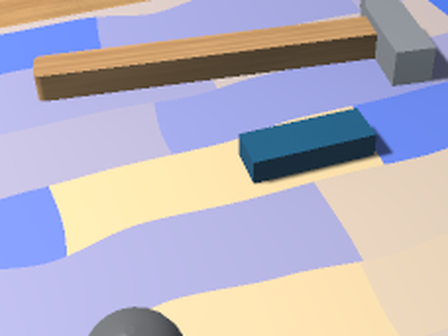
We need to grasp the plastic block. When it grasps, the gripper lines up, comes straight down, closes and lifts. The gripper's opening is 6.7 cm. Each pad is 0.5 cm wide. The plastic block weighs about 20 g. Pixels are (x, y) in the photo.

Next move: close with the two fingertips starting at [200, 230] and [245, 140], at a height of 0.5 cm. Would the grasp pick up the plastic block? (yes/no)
no
